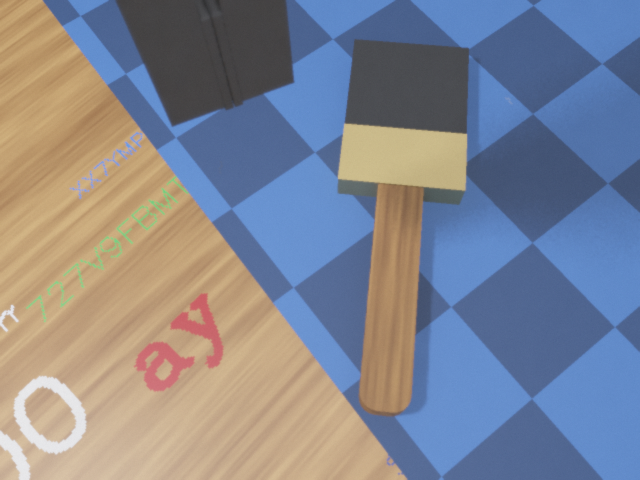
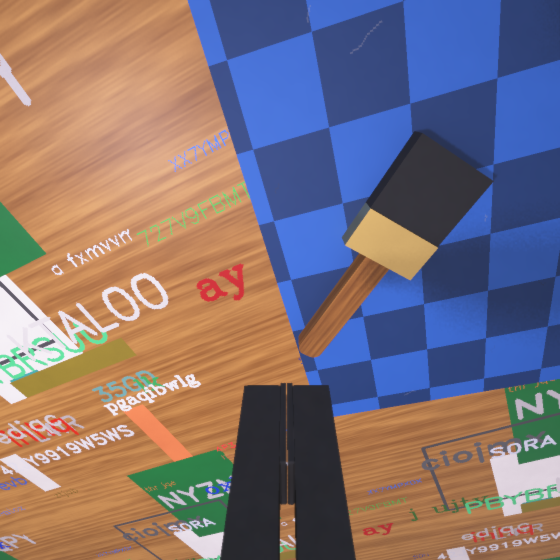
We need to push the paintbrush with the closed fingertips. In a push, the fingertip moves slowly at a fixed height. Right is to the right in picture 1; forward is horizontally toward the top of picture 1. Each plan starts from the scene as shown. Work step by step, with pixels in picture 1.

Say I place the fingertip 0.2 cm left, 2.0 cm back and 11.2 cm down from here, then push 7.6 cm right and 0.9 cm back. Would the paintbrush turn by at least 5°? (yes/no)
Center of mass: (400, 176)
Path: (263, 301) to (466, 323)
Looking along the push, its line passes 5.9 cm right of the center of mass.
Pushing on the right turns it counterclockwise.
Answer: yes

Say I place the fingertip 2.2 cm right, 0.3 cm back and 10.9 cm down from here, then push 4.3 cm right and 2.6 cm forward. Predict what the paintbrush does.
Center of mass: (400, 176)
Path: (325, 257) to (432, 195)
Looking along the push, its line passes 1.4 cm right of the center of mass.
Pushing on the right turns it counterclockwise.
Answer: It slides, and turns counterclockwise by about 30° (seen from above).

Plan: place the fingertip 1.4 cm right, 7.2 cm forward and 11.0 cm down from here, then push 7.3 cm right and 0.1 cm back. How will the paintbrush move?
Center of mass: (400, 176)
Path: (307, 97) to (476, 96)
Looking along the push, its line passes 3.9 cm left of the center of mass.
Pushing on the left turns it clockwise.
Answer: It slides, and turns clockwise by about 45° (seen from above).

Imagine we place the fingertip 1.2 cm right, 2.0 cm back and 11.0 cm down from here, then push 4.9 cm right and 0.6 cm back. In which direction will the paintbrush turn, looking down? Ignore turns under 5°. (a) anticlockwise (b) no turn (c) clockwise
Center of mass: (400, 176)
Path: (300, 300) to (432, 314)
Looking along the push, its line passes 5.7 cm right of the center of mass.
Pushing on the right turns it counterclockwise.
Answer: a

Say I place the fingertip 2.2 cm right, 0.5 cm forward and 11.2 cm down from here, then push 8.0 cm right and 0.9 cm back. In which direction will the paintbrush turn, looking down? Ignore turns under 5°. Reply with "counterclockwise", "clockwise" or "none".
Center of mass: (400, 176)
Path: (325, 242) to (531, 262)
Looking along the push, its line passes 3.2 cm right of the center of mass.
Pushing on the right turns it counterclockwise.
Answer: counterclockwise
